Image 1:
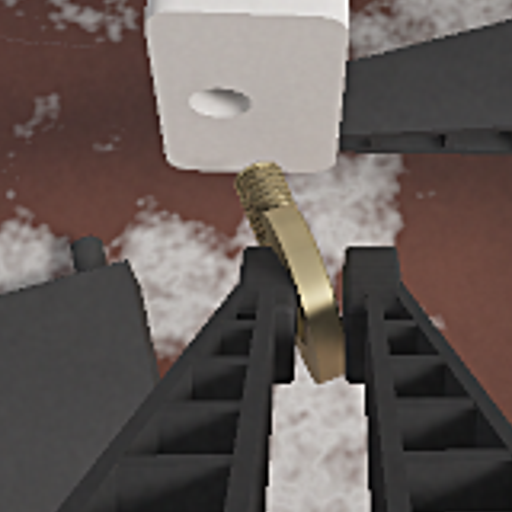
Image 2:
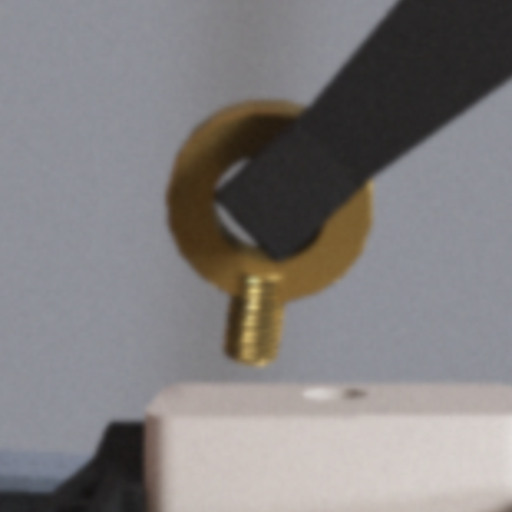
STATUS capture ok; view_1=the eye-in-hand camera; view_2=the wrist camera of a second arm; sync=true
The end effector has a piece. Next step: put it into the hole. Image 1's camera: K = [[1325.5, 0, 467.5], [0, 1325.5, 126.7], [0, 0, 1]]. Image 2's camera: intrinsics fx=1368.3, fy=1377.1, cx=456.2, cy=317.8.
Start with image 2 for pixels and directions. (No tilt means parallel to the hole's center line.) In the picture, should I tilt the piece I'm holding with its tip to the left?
No

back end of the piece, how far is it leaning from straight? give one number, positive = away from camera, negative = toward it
-21°

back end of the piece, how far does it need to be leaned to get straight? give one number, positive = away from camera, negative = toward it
+21°

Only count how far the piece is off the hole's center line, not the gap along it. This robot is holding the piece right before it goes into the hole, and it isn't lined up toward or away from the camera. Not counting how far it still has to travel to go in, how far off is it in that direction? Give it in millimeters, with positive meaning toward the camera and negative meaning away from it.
+3.9 mm

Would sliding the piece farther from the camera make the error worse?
No

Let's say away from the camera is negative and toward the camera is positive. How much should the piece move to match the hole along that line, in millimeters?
-3.9 mm

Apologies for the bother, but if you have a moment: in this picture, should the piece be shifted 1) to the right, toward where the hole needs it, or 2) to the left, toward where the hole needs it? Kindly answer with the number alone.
1

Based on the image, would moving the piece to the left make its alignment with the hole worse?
Yes

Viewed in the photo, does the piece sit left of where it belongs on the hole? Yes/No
Yes
